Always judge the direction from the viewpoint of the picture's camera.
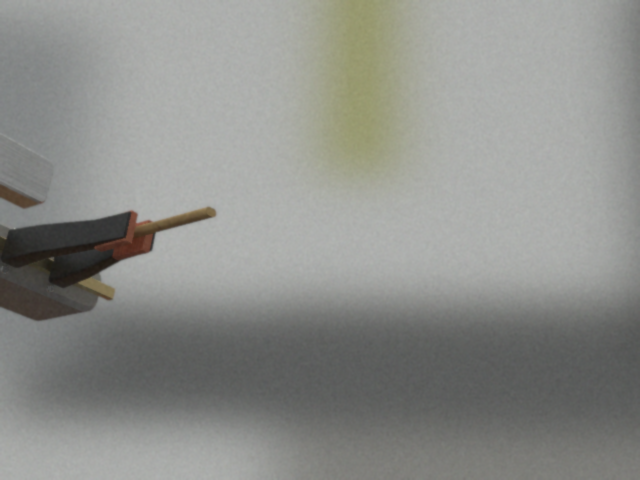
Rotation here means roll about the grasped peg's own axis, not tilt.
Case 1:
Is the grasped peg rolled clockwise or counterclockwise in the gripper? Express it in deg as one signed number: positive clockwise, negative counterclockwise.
-7
